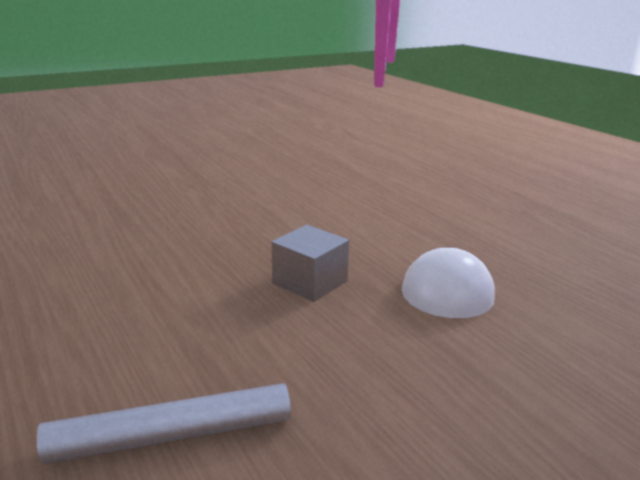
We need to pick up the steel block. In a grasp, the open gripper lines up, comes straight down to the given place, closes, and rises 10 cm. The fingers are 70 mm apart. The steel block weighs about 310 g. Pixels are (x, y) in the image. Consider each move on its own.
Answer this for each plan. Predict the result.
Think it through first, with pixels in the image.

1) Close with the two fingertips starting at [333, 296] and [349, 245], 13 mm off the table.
Way in: clear.
The fingers overlap it by 18 mm from their tips.
They meet a corner or a slope.
That's too steep for friction to hold.
Answer: It slips out as the fingers close.

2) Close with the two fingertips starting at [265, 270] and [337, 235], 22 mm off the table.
Way in: clear.
The fingers overlap it by 9 mm from their tips.
Width at the pads: 34 mm
Once gripped, the pads press on it head-on.
Weight: about 310 g
Center of mass: [310, 261], 4 mm horizontally from the middle of where it's gripped
The pads can hold that.
Answer: It's held firmly, and lifts cleanly.
